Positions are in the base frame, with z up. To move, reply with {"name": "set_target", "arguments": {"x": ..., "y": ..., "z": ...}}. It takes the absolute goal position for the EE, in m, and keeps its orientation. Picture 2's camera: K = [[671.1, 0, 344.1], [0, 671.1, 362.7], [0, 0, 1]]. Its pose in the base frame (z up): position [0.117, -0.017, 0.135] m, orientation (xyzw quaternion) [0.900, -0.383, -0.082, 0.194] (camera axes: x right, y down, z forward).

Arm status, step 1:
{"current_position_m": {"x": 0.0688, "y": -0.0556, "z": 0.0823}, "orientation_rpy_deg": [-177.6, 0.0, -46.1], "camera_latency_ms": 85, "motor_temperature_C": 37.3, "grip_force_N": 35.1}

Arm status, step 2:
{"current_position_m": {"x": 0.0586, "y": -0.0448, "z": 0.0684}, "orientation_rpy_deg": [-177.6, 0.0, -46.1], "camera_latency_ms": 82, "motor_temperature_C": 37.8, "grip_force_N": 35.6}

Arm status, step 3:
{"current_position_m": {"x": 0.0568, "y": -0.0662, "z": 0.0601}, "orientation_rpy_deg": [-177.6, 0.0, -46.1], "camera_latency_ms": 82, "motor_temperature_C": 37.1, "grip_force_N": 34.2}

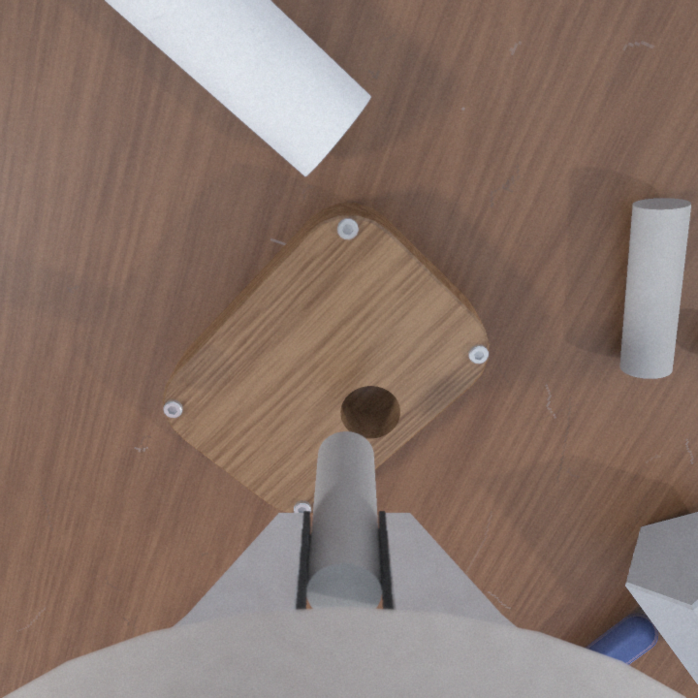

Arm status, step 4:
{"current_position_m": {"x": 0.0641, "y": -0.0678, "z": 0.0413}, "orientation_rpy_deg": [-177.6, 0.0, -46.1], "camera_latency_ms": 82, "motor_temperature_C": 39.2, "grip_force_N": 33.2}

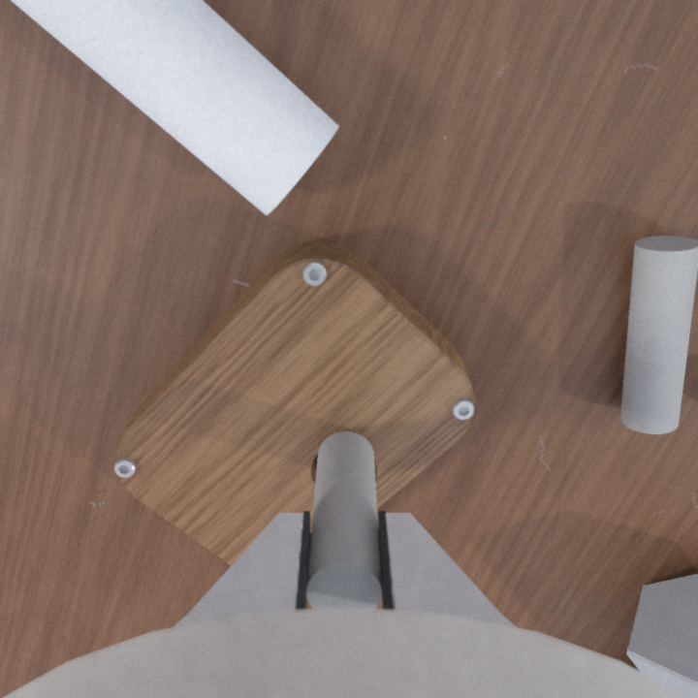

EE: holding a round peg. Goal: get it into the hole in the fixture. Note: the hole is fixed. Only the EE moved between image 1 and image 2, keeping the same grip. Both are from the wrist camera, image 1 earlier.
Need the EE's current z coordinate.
0.0413
